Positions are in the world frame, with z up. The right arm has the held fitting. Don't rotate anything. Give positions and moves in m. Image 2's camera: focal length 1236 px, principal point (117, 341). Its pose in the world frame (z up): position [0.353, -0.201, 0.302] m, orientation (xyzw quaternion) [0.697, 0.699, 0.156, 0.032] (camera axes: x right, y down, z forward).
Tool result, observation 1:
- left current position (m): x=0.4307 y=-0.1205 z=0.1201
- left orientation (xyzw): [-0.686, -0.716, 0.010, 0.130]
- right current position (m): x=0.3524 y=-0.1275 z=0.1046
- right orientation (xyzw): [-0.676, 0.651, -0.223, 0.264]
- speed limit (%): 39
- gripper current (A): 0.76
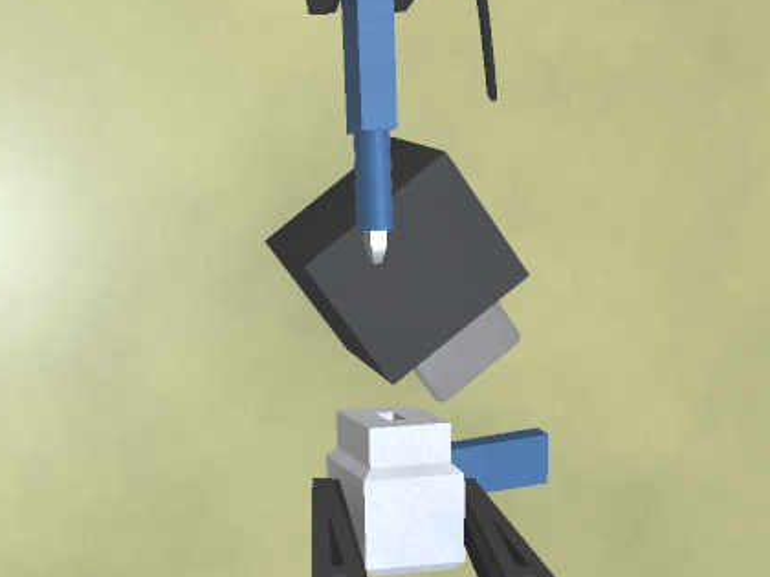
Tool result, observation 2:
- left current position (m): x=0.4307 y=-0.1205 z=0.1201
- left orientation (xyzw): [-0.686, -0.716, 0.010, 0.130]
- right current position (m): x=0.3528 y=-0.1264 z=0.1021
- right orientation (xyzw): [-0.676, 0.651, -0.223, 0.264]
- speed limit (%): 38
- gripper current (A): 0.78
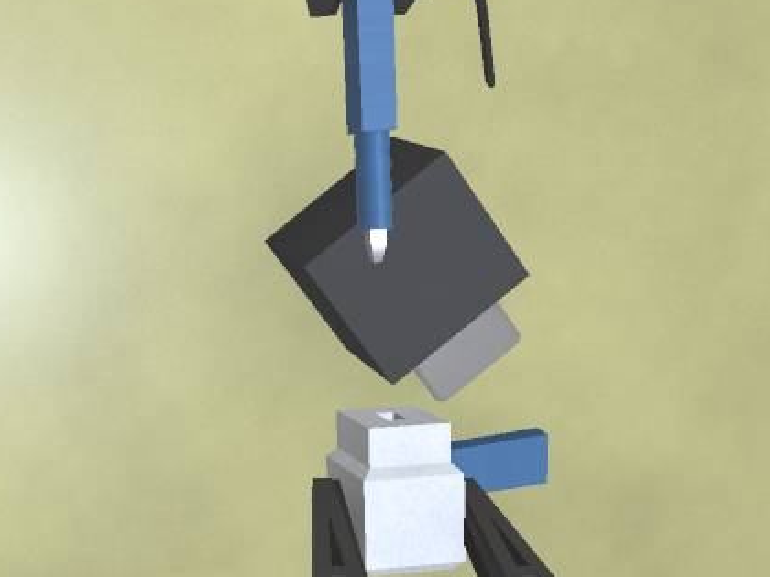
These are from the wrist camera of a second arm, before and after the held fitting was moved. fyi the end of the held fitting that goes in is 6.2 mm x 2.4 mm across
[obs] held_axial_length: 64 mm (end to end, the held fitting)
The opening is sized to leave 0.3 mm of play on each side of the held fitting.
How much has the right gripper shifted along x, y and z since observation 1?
x=0.0004 y=0.0011 z=-0.0025
